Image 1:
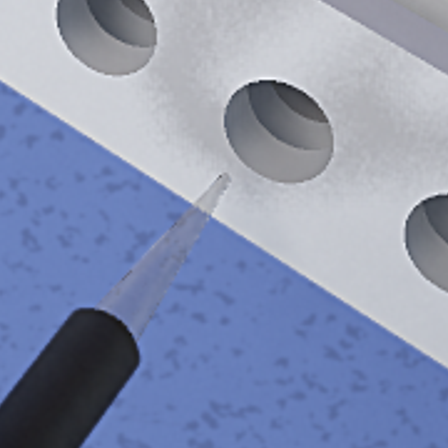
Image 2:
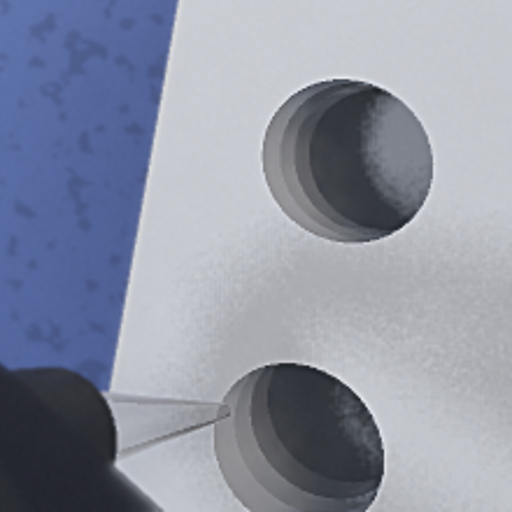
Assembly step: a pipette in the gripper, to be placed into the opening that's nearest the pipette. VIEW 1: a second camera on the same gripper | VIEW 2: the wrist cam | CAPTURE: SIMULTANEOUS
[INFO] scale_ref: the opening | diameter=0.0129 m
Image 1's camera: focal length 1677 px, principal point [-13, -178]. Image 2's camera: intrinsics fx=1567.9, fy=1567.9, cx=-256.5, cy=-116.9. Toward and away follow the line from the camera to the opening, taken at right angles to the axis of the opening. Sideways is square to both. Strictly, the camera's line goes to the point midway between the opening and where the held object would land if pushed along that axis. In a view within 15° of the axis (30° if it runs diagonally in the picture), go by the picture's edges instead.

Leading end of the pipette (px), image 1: [226, 177]
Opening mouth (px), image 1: [278, 132]
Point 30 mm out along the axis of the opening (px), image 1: [175, 278]
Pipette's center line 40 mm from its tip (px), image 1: [36, 430]
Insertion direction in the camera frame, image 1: [0.48, -0.32, 0.82]
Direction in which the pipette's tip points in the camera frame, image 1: [0.55, -0.45, 0.71]
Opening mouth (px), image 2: [296, 447]
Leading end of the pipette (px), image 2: [223, 410]
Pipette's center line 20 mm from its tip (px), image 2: [108, 426]
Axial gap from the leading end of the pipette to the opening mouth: 6 mm
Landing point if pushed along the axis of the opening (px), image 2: [238, 400]
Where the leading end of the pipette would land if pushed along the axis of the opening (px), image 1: [244, 152]
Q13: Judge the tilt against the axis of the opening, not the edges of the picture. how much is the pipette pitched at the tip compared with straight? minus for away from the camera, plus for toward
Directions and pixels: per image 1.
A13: +10°
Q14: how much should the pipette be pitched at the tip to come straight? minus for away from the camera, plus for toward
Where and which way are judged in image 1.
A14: -10°
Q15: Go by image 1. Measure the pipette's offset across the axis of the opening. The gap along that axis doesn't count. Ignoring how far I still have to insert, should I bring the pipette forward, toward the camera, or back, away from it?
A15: I should bring it forward.
